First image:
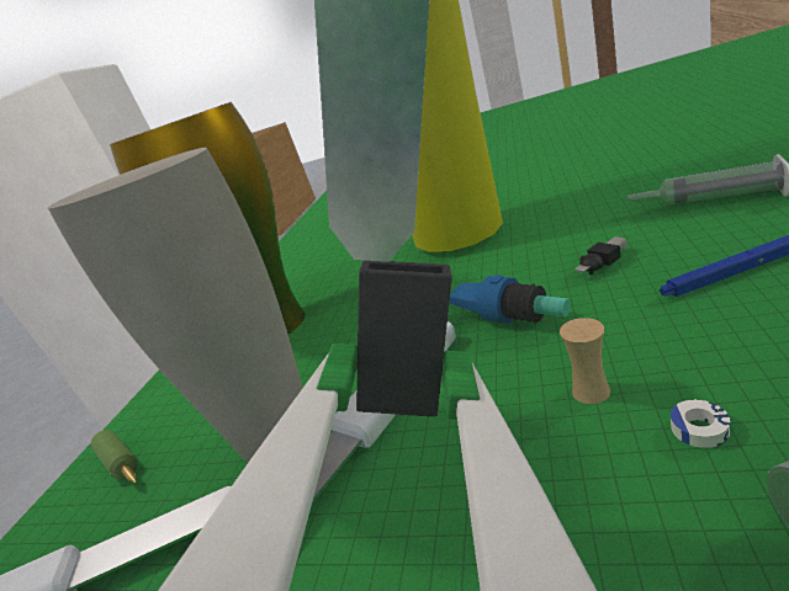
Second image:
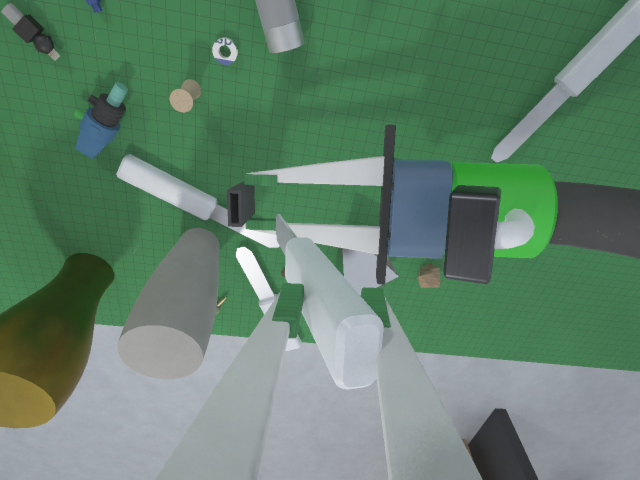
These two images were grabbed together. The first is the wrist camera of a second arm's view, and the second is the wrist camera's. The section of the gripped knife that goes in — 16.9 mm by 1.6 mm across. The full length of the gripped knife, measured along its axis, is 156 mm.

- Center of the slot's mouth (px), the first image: (405, 267)
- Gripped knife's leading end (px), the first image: (372, 259)
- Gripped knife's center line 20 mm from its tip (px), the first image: (372, 171)
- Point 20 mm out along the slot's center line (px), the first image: (410, 195)
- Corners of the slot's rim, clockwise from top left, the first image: (369, 262), (442, 266), (443, 273), (368, 268)
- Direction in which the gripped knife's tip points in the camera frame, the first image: [-0.03, 0.77, 0.64]
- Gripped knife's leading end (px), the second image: (276, 224)
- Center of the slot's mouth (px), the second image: (234, 208)
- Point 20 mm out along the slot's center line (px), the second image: (226, 214)
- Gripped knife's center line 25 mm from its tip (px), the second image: (282, 234)
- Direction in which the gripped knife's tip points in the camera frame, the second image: [-0.25, -0.26, 0.93]
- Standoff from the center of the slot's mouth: 12 mm
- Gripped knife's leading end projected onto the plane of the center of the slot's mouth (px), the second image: (278, 220)
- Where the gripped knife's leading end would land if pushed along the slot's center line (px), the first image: (370, 312)
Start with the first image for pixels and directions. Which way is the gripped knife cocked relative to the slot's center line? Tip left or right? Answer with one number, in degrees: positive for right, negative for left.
1
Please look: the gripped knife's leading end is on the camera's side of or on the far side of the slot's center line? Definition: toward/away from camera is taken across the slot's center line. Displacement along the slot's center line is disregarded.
Camera's side
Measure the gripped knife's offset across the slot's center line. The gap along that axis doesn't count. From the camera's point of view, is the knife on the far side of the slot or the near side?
The near side
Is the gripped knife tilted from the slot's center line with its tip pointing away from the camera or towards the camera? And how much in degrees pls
16° away
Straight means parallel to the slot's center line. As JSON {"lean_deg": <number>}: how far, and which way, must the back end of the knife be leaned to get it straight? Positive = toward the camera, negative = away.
{"lean_deg": -16}
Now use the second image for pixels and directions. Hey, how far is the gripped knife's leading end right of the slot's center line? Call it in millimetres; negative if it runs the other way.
29
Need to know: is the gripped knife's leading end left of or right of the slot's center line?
Right
